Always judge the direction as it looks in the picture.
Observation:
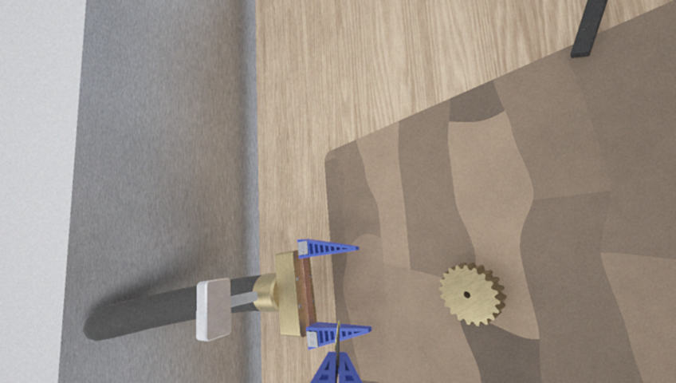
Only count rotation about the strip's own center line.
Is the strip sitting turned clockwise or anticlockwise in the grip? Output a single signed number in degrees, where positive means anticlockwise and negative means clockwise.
-7
